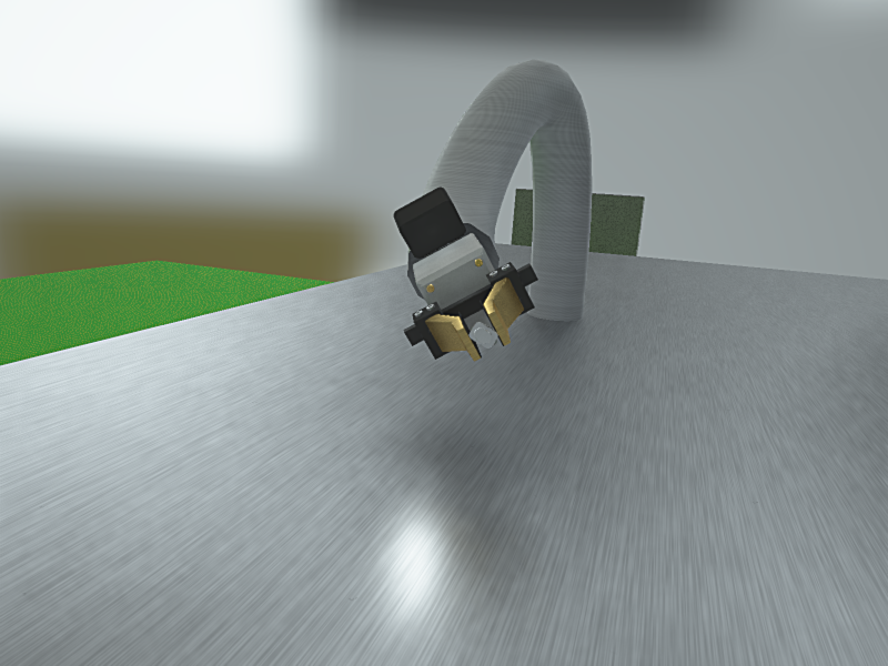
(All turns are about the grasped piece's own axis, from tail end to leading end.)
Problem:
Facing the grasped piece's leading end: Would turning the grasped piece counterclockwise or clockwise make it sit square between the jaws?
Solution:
Clockwise

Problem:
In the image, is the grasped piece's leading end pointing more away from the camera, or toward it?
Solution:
Toward
